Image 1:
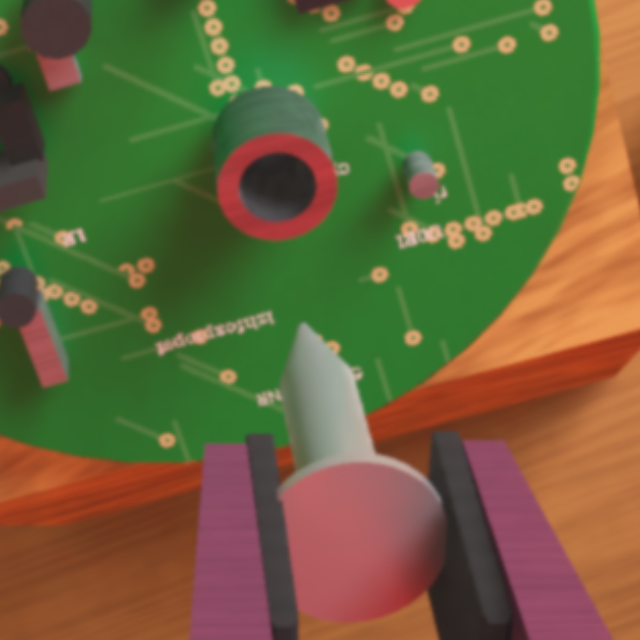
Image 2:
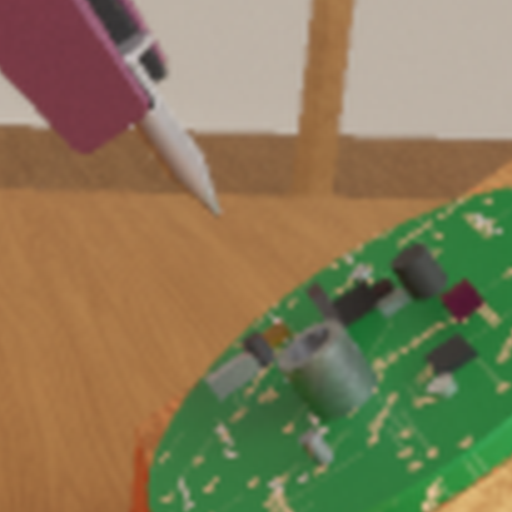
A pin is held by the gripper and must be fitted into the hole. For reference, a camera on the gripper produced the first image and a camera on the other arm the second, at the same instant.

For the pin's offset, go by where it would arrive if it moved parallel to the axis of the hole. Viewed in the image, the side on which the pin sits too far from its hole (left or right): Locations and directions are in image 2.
Right

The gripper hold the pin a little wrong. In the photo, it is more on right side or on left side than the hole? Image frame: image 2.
Right side

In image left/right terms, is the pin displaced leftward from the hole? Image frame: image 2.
No

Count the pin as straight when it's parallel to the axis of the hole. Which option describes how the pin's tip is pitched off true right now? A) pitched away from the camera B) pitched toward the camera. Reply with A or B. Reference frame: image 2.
A

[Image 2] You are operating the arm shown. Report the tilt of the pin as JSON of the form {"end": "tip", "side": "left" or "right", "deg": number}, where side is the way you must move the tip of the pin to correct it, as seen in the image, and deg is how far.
{"end": "tip", "side": "right", "deg": 2}

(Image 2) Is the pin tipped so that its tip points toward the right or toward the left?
Its tip points toward the left.
